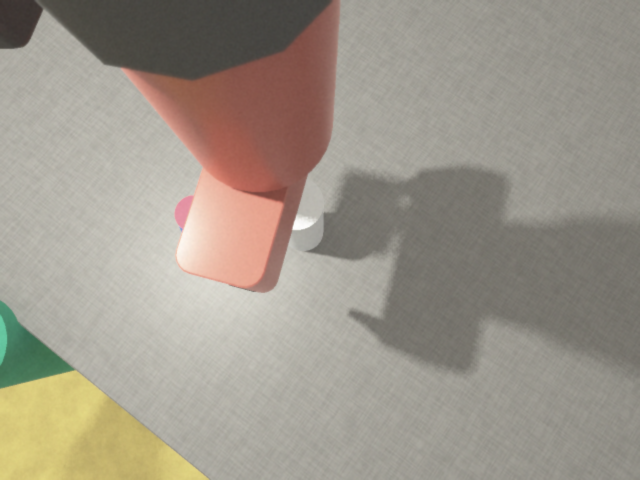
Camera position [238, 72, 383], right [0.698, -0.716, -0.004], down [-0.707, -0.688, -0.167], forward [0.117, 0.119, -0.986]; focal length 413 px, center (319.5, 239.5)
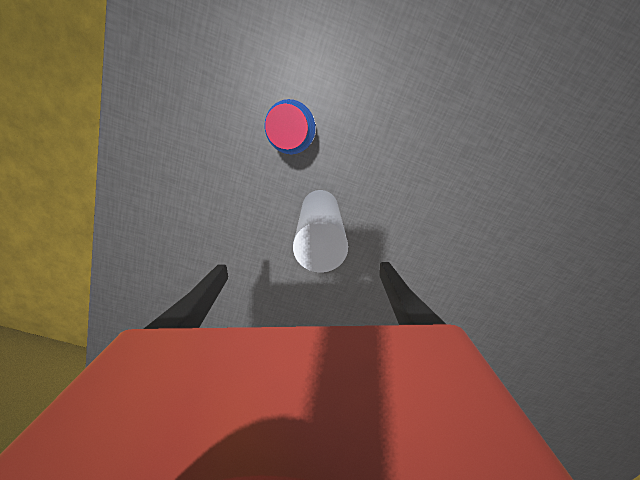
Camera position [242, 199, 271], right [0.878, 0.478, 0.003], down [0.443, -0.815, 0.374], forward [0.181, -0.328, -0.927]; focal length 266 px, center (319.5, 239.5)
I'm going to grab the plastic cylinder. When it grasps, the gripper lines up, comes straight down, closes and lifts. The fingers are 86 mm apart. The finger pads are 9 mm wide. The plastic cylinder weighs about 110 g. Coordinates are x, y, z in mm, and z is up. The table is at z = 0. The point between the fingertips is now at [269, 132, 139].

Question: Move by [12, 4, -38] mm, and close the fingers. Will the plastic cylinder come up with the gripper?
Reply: Yes

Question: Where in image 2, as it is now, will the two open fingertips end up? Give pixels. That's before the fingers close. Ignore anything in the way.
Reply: [262, 247] and [385, 245]

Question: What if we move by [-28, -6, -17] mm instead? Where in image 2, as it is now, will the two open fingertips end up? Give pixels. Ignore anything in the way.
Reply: [190, 246] and [330, 244]

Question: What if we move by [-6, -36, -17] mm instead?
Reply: [207, 297] and [336, 295]
